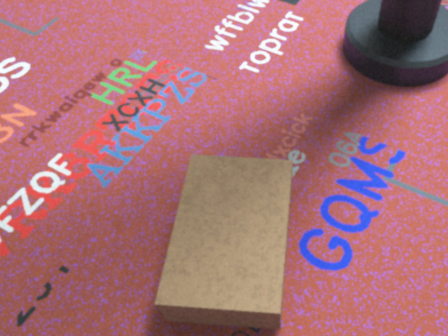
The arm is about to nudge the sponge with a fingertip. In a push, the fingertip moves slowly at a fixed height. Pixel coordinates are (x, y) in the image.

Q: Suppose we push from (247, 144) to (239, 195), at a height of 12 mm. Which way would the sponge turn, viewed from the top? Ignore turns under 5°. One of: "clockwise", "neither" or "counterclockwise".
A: neither
